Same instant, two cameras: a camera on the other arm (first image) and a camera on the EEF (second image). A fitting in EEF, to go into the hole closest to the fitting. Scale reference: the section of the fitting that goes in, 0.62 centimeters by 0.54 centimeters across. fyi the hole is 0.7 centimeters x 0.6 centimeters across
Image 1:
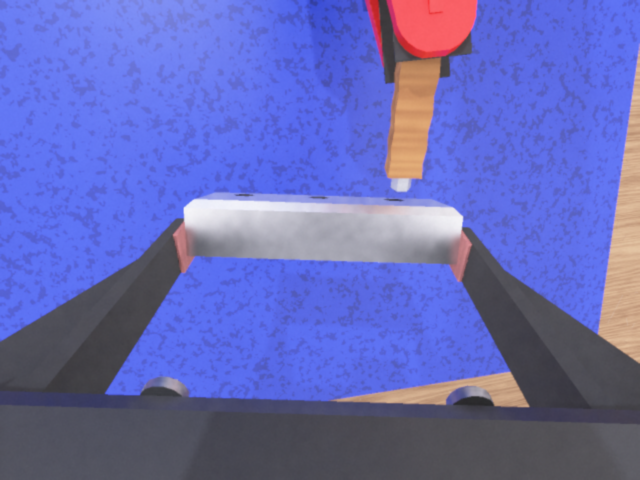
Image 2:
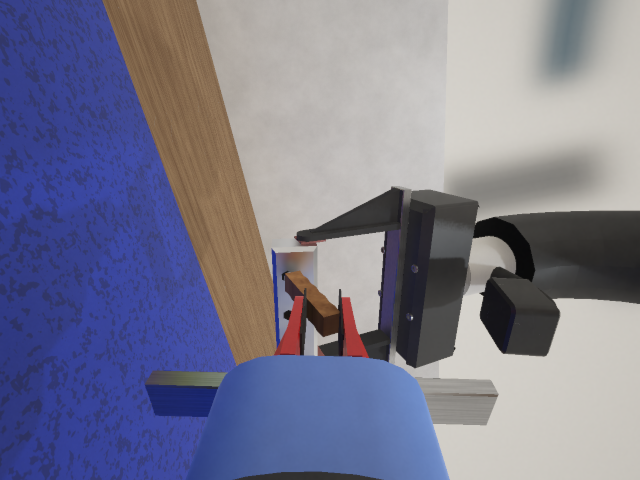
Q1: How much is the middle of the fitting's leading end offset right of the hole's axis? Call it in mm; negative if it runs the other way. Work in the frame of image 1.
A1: 1.8
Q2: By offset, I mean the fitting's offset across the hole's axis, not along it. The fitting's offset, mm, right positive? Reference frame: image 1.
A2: 1.8 mm
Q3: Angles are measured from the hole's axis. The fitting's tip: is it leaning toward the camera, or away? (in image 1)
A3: away
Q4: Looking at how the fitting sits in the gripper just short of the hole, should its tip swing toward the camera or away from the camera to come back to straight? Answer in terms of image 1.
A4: Its tip should swing 20° toward the camera.
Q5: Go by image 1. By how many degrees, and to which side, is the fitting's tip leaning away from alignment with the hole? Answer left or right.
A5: 3 degrees, left
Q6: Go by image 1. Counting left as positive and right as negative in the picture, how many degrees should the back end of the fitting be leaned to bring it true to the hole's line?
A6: 3°
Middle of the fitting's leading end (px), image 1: (400,187)
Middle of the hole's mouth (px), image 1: (393,199)
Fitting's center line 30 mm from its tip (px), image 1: (414,85)
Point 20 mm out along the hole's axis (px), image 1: (398,135)
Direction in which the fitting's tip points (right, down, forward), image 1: [-0.01, 0.84, 0.54]
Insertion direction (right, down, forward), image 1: [-0.03, 0.97, 0.22]
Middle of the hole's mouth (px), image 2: (287,276)
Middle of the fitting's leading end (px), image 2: (289,276)
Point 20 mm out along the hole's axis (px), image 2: (288,294)
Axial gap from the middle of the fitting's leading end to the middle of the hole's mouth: 3.9 mm
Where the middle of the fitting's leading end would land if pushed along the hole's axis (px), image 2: (288,273)
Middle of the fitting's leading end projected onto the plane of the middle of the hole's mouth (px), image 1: (399,200)
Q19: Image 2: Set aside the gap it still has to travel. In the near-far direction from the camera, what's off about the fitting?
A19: It's too near the camera.
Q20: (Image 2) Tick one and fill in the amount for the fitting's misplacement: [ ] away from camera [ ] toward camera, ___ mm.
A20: Toward camera, 1.6 mm
